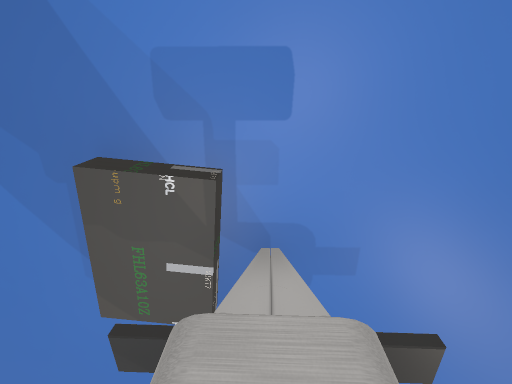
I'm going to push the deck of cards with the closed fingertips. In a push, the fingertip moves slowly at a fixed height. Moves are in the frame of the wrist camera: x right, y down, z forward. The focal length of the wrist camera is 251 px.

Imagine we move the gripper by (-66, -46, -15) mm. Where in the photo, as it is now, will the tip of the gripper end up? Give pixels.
(148, 177)

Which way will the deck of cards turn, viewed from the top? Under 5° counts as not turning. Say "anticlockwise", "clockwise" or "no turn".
anticlockwise
